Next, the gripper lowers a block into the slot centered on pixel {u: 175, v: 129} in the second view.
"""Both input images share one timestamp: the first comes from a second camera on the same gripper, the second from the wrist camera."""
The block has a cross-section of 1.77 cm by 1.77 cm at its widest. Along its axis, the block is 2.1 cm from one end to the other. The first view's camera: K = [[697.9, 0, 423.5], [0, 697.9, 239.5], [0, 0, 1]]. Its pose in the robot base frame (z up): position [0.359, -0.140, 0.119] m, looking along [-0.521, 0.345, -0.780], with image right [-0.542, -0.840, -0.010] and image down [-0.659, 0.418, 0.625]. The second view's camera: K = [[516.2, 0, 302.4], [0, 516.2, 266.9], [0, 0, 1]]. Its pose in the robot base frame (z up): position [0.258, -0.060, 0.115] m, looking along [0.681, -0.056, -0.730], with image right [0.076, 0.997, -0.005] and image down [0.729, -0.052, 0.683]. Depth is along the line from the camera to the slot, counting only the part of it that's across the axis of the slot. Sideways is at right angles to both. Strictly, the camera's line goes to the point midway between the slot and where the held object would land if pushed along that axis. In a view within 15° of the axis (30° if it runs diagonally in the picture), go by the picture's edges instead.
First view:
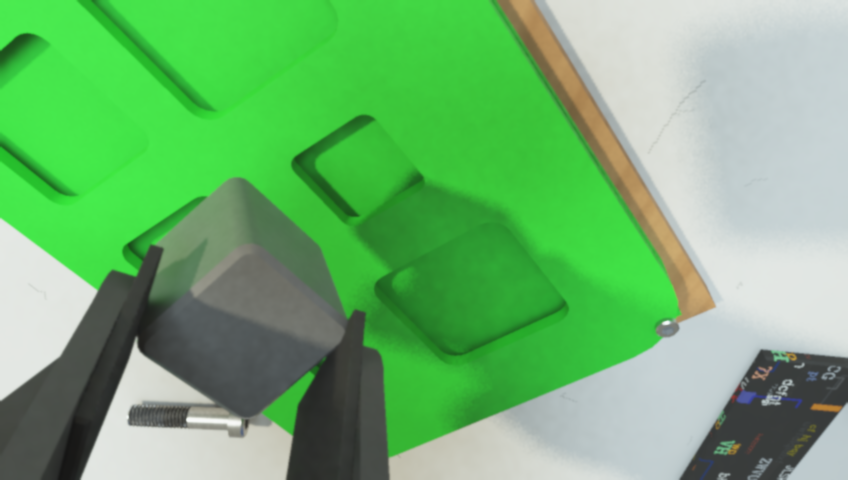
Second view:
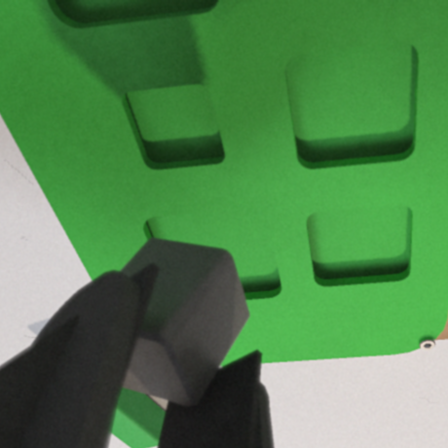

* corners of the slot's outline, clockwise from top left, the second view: (118, 93), (207, 83), (227, 163), (147, 171)
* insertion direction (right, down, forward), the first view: [0.01, -0.63, 0.78]
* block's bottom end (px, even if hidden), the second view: (201, 277)
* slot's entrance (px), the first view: (358, 173)
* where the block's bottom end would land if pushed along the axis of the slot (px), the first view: (276, 137)
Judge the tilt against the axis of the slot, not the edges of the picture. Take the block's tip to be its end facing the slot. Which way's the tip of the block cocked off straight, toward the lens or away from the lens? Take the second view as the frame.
Toward
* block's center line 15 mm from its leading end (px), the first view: (244, 312)
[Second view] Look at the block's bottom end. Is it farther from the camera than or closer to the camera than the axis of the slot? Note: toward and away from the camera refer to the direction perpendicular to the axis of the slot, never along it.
farther
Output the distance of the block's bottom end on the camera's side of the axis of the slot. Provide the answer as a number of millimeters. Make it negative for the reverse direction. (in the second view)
-9.0
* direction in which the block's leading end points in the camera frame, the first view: [-0.29, -0.44, 0.85]
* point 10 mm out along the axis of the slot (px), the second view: (166, 154)
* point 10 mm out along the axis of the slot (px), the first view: (353, 206)
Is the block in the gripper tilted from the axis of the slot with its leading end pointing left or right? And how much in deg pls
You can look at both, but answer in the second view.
19° right
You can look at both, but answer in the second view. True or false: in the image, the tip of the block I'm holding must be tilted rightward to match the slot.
False
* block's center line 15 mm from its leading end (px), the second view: (157, 337)
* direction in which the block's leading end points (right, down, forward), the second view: [0.36, -0.65, 0.66]
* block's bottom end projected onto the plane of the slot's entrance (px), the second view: (222, 181)
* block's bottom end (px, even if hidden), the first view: (236, 254)
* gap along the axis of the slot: 31.3 mm
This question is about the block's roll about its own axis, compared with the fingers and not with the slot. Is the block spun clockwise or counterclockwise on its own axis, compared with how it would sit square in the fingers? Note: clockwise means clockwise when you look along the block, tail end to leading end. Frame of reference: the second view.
clockwise
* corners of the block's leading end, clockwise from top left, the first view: (146, 257), (236, 176), (319, 251), (236, 325)
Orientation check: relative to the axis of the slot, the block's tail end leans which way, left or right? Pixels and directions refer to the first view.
right
